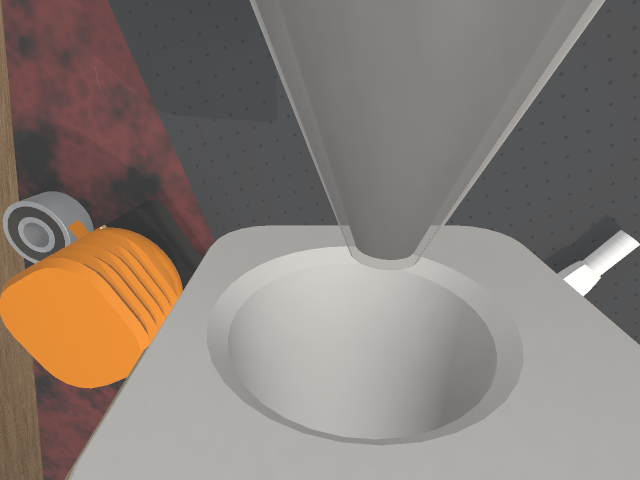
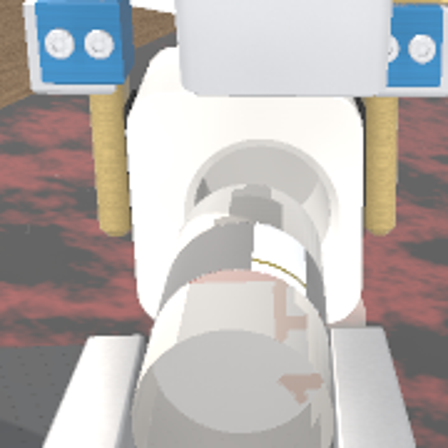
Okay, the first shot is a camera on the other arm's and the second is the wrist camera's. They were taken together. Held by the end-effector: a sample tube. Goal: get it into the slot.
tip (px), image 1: (384, 252)
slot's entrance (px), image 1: (359, 309)
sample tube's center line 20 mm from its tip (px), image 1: (410, 23)
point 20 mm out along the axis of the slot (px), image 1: (368, 131)
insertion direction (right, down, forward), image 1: [0.00, 0.91, 0.42]
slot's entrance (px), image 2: (262, 215)
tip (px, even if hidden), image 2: (253, 217)
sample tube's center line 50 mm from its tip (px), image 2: (245, 298)
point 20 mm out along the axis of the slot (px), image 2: (263, 244)
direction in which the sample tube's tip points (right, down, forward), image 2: [-0.10, -0.42, 0.90]
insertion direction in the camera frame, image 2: [-0.12, -0.43, 0.89]
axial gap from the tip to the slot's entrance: 8.5 mm
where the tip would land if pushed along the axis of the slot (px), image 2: (253, 206)
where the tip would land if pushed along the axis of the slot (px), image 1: (378, 321)
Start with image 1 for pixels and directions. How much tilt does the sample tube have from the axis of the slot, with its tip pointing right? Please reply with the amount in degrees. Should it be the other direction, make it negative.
-2
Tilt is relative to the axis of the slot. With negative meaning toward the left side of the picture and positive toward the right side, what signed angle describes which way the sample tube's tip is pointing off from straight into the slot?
-2°
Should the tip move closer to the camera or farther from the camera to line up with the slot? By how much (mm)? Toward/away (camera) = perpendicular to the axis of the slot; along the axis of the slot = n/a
farther, 1.8 mm
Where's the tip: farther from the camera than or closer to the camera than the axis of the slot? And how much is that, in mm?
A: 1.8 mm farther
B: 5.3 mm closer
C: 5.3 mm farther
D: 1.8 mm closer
D
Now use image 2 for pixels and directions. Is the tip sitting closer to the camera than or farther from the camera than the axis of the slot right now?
closer
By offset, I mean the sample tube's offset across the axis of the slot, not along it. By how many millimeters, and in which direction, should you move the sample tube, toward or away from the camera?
2.1 mm away from the camera
